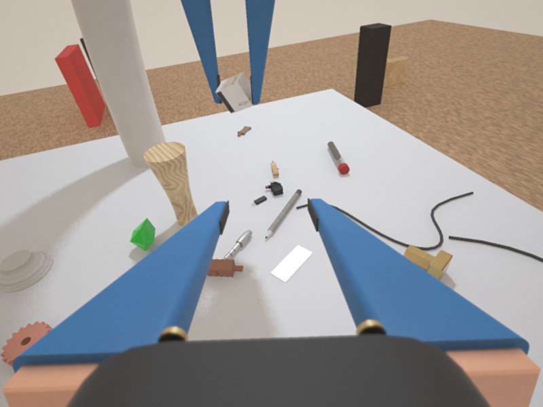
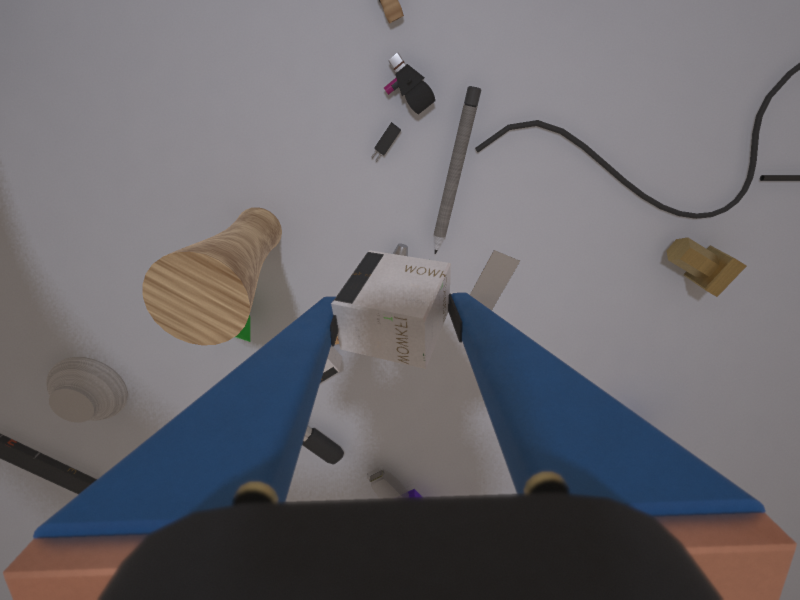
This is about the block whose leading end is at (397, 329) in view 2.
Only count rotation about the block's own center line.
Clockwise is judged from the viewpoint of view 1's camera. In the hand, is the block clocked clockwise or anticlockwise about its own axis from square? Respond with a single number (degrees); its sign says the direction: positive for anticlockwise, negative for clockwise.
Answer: 21
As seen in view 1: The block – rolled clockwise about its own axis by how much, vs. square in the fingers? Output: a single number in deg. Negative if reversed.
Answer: -21
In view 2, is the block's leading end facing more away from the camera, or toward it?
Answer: Away
